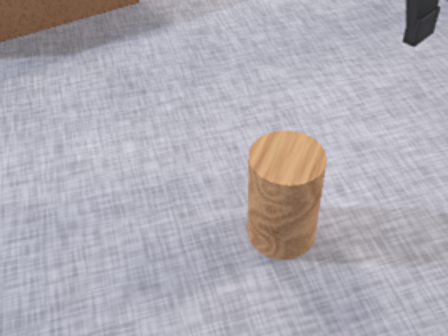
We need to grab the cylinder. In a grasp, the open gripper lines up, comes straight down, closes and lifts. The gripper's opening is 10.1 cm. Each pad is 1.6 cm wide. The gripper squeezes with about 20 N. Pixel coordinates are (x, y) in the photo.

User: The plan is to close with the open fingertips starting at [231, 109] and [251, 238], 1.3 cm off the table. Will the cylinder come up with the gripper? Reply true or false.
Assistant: false
